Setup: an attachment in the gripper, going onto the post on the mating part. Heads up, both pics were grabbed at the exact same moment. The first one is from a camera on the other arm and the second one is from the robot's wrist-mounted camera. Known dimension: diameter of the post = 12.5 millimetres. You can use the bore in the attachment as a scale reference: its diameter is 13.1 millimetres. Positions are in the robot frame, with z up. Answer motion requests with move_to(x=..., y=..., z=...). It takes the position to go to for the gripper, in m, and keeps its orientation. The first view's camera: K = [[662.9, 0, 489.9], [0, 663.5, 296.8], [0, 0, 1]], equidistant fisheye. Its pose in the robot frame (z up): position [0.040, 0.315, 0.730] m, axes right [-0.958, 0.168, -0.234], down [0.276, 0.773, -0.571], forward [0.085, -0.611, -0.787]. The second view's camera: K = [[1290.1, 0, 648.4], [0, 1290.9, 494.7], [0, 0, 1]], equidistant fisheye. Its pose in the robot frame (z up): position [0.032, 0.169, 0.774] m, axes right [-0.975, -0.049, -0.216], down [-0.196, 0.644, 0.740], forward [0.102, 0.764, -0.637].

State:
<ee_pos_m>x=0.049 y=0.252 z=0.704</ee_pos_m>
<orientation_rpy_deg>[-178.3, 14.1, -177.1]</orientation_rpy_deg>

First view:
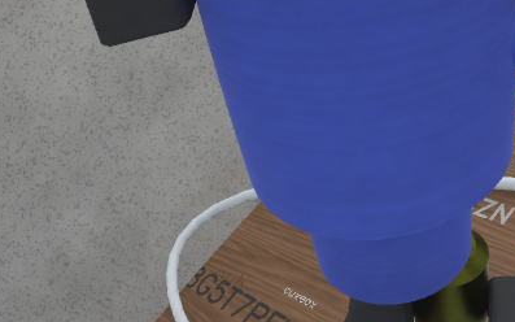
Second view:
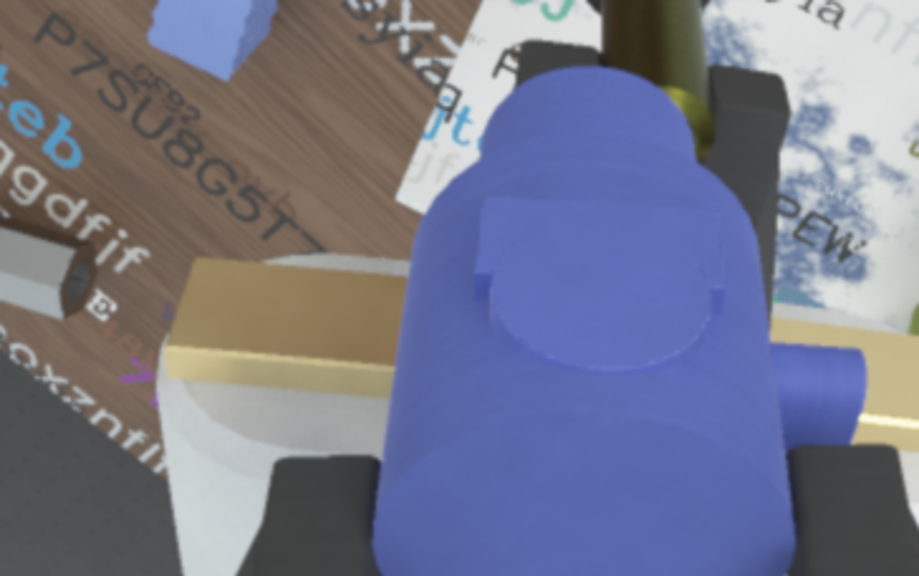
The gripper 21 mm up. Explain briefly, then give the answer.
Now at x=0.049 y=0.252 z=0.704
Move by x=0.000 y=0.000 z=0.021
x: 0.049 + 0.000 = 0.049
y: 0.252 + 0.000 = 0.252
z: 0.704 + 0.021 = 0.725
Answer: move_to(x=0.049, y=0.252, z=0.725)
